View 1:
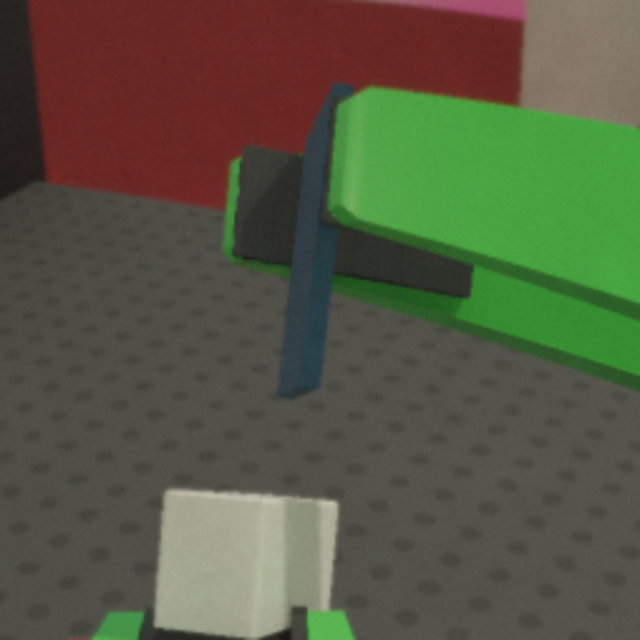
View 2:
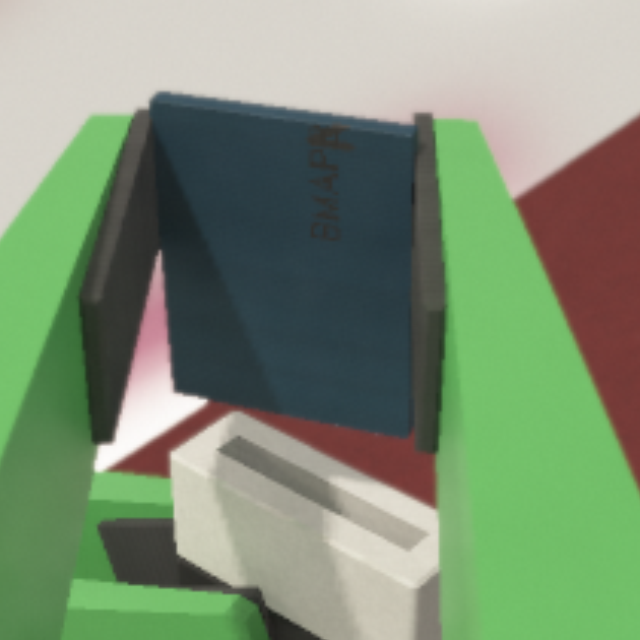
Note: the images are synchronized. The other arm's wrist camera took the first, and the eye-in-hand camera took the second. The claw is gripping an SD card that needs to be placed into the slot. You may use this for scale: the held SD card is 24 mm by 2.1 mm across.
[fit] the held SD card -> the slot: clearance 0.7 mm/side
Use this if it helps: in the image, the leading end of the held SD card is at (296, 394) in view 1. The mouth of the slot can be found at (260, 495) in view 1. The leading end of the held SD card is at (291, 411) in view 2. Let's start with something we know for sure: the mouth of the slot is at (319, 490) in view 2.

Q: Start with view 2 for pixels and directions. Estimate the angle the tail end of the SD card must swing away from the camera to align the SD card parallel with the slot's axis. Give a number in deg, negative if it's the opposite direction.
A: 1

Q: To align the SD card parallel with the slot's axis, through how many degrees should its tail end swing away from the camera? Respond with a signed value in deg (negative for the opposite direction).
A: 1

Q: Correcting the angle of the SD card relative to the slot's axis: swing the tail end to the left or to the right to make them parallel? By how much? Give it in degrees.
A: right, 1 degree

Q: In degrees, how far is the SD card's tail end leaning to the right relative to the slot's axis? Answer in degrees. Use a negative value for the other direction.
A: -1

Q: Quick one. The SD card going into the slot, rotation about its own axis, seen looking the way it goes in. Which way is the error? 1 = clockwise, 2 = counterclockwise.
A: 2

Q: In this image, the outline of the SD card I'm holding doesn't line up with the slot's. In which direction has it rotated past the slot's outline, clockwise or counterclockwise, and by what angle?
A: Counterclockwise, 21°.

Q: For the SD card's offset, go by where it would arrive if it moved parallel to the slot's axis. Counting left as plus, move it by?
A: -3 mm

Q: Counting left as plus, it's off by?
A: 3 mm

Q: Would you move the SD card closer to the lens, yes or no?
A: No

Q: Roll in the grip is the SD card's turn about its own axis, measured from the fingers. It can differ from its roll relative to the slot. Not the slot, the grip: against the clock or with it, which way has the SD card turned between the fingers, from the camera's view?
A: with
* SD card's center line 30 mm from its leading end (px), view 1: (326, 130)
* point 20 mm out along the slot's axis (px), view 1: (275, 316)
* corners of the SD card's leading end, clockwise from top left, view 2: (181, 382), (414, 428), (408, 441), (172, 394)
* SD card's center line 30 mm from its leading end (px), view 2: (281, 132)
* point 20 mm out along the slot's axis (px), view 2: (318, 325)
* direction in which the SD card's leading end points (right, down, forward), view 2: [0.03, 0.87, 0.50]
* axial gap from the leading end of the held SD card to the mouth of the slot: 11 mm
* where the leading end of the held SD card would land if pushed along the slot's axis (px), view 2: (292, 503)
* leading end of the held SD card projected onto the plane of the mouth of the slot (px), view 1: (286, 498)
